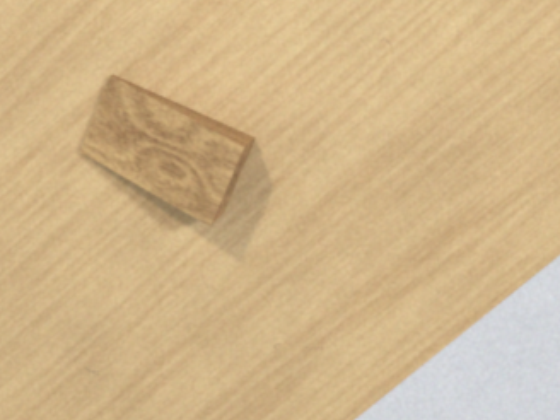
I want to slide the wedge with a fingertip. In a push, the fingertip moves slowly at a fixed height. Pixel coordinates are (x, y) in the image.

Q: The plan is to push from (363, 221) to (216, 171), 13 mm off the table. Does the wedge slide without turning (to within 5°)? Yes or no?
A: Yes

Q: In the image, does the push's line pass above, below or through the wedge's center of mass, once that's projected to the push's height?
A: Through it

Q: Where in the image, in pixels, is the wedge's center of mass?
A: (181, 155)
